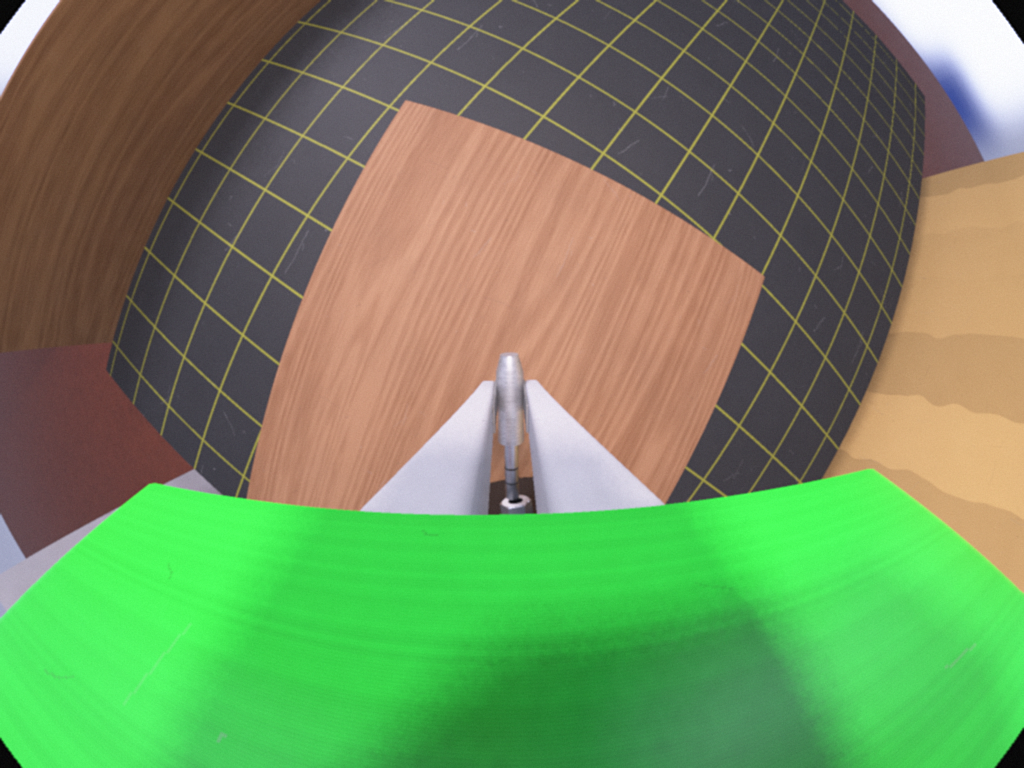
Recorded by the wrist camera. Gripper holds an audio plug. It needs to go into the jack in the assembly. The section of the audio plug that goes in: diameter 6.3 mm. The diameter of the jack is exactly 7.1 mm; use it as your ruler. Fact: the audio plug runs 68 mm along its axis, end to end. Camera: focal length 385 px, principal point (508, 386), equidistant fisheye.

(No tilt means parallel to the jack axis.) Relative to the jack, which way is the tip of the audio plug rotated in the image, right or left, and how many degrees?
Left, 6 degrees
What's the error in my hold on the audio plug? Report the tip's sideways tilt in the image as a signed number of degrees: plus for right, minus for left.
-6°
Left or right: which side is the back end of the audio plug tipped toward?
Right
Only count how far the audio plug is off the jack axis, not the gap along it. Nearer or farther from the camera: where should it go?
nearer
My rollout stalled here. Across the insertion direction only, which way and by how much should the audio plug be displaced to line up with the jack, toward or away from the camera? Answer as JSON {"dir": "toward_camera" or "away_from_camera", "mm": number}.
{"dir": "toward_camera", "mm": 3}
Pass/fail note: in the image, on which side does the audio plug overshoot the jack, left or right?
Left
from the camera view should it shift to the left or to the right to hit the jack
to the right
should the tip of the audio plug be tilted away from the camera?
no
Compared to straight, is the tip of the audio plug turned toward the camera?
No
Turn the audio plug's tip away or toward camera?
toward
